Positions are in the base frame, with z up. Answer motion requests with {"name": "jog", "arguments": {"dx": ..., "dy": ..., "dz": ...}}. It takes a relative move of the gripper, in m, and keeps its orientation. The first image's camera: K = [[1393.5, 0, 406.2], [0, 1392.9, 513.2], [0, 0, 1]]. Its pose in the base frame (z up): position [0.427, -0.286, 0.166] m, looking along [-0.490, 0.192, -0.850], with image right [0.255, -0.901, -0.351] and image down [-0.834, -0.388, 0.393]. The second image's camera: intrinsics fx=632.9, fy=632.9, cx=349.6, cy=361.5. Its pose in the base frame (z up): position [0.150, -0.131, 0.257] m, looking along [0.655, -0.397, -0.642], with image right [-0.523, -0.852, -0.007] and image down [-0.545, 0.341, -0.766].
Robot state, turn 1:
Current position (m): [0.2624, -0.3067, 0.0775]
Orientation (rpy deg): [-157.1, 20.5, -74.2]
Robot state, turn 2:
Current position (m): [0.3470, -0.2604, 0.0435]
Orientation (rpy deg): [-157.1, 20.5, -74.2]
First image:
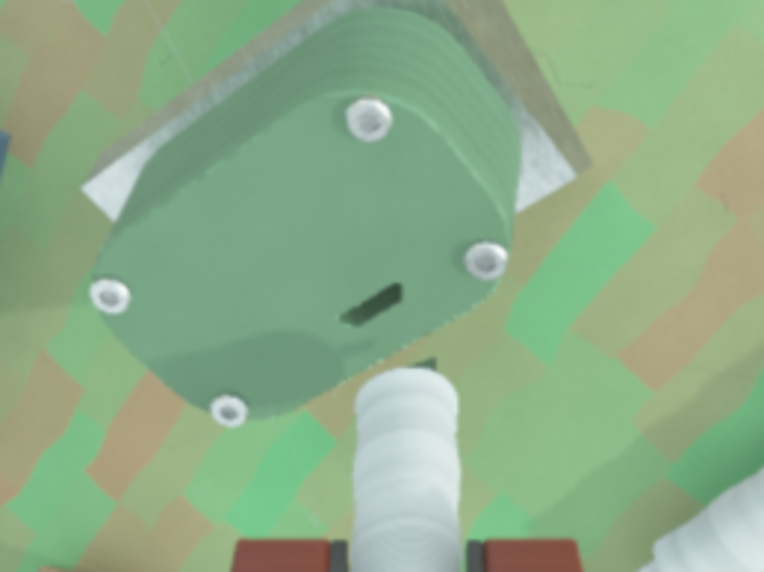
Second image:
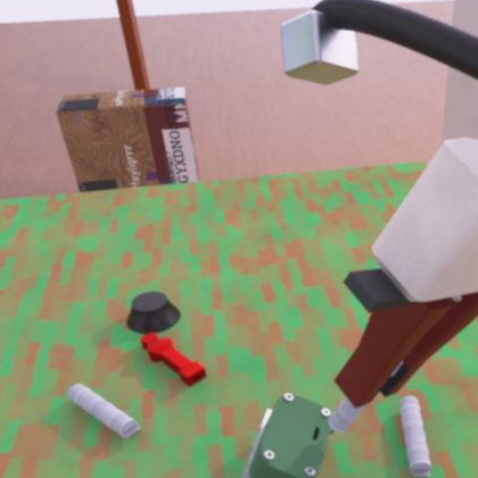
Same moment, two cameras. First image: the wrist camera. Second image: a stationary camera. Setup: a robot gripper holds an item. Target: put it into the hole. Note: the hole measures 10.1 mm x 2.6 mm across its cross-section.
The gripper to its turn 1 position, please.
{"name": "jog", "arguments": {"dx": -0.0846, "dy": -0.0463, "dz": 0.0340}}

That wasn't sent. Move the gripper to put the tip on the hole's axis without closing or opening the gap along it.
{"name": "jog", "arguments": {"dx": 0.0035, "dy": 0.0054, "dz": 0.0027}}
